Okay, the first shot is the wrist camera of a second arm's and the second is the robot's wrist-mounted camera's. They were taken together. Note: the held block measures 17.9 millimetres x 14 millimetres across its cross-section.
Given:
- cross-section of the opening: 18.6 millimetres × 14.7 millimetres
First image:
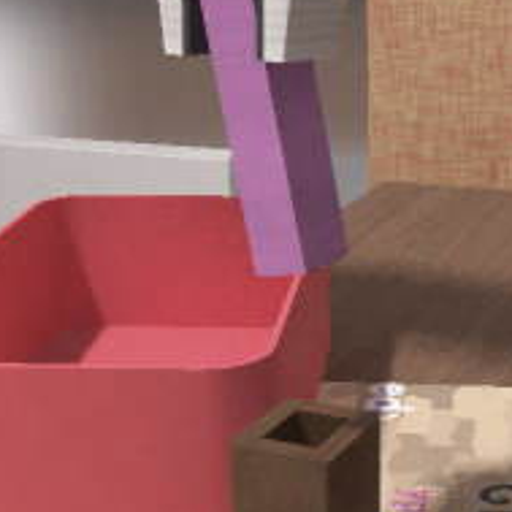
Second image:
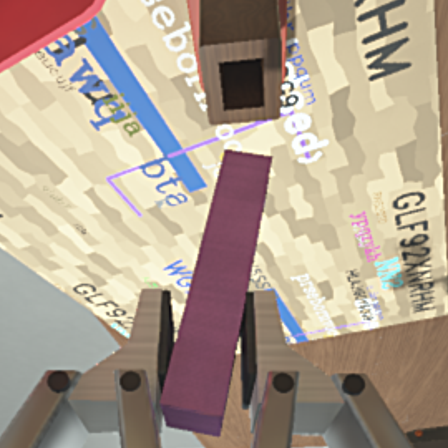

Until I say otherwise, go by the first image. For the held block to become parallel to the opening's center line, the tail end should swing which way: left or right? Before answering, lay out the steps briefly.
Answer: Tip at [303, 266]
50 mm back along its center line: [261, 49]
If it were straight, that would be at [298, 47]
The difference has a component of 37.3 px left
At about 4.54 px/mm, that's 37.3 / 4.54 = 8.2 mm
Its tail end leans asin(8.2 / 50) = 9° that way, so its tip points right
So: right

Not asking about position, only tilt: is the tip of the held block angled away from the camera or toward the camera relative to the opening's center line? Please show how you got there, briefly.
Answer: If it were straight, the held block would be seen about 73° from end-on
It's seen about 80° from end-on
Its tail end leans 80 - 73 = 7° away from the camera, so its tip points toward the camera
So: toward

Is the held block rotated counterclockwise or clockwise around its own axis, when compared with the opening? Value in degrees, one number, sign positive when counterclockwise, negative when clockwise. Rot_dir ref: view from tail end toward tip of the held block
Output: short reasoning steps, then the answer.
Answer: Across its tip, its midline runs from [281, 267] to [326, 264]
Matched to the opening, that would run from [279, 268] to [328, 263]
So it's rolled about 7° clockwise
So: -7

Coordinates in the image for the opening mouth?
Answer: [306, 428]

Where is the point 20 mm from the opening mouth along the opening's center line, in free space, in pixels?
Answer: [304, 350]

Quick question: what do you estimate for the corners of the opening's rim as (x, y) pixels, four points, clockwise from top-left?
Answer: [261, 438], [297, 409], [350, 418], [316, 448]

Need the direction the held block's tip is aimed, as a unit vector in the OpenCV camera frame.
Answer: [0.17, 0.96, 0.21]

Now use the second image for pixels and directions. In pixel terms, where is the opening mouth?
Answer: [242, 85]

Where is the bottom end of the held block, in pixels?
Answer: [246, 174]

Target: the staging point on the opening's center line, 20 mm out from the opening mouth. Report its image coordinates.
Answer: [244, 127]

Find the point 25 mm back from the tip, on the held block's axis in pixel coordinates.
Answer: [232, 239]

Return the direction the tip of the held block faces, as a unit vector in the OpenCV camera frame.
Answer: [0.19, -0.88, 0.44]

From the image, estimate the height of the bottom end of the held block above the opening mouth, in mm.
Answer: 40.6 mm

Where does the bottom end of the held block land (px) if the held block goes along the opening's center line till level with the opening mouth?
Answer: [242, 85]

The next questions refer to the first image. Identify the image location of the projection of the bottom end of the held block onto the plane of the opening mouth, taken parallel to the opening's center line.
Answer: [307, 427]
